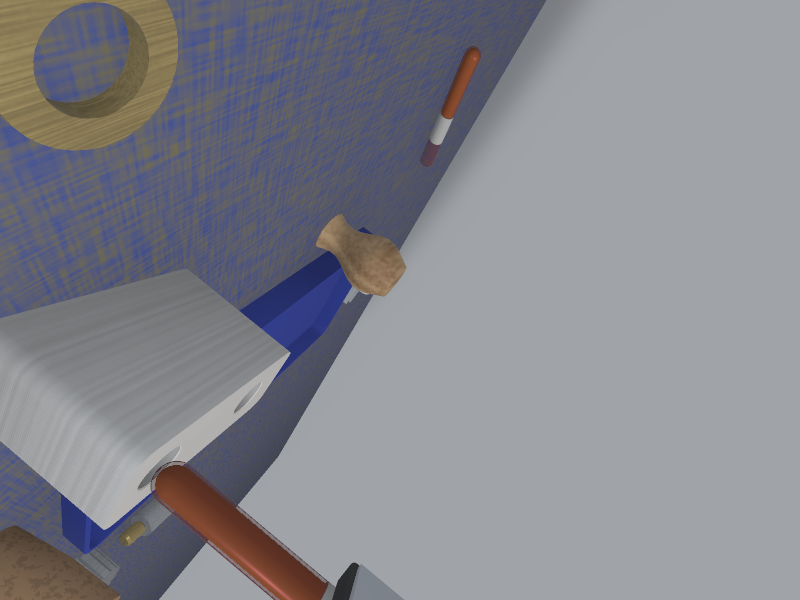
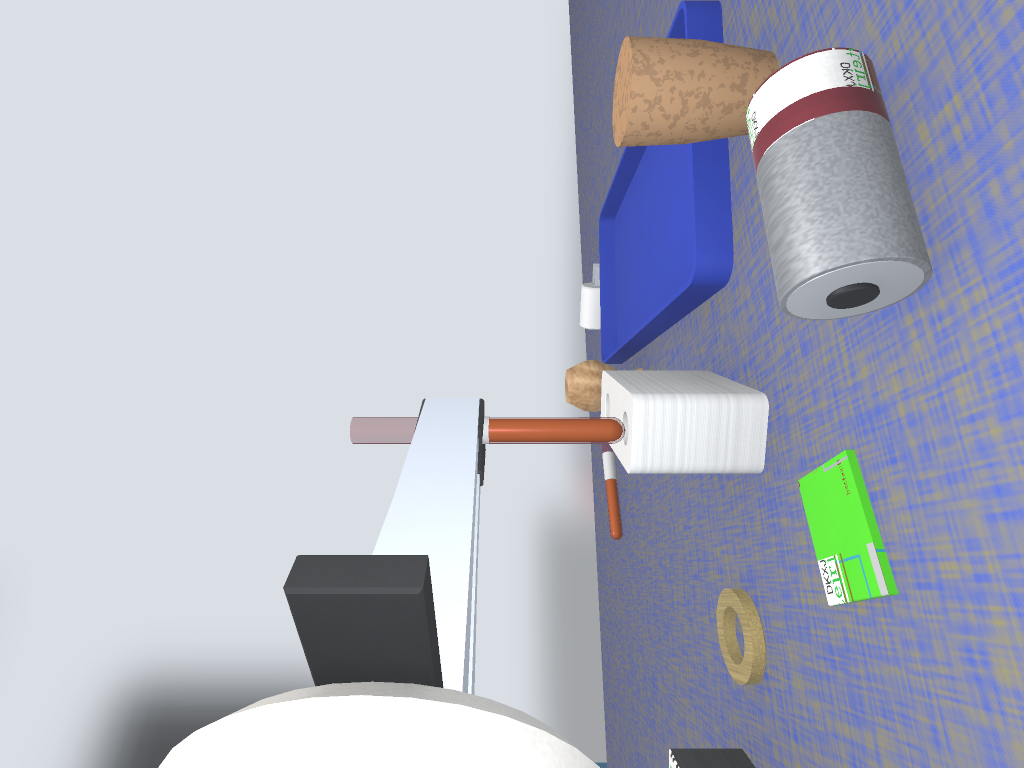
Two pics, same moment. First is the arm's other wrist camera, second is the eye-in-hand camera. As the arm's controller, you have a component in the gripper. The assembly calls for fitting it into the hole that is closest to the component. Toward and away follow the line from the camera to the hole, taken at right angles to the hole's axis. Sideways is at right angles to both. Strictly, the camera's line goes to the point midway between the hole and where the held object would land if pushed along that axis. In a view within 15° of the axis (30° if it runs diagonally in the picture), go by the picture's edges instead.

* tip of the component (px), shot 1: [158, 469]
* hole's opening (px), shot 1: [160, 467]
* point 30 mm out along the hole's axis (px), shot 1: [262, 553]
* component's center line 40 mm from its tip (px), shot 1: [296, 586]
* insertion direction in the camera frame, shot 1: [-0.78, -0.62, 0.05]
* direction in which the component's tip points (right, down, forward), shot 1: [-0.78, -0.62, 0.05]
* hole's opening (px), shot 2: [624, 428]
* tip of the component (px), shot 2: [624, 430]
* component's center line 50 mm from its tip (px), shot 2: [475, 430]
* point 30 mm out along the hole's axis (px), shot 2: [535, 428]
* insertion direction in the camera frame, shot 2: [1.00, 0.00, 0.00]
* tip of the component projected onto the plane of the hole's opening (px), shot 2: [625, 430]
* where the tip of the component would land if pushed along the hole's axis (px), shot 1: [158, 469]

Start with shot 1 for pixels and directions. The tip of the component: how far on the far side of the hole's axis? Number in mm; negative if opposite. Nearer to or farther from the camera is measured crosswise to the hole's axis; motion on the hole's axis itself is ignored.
-1
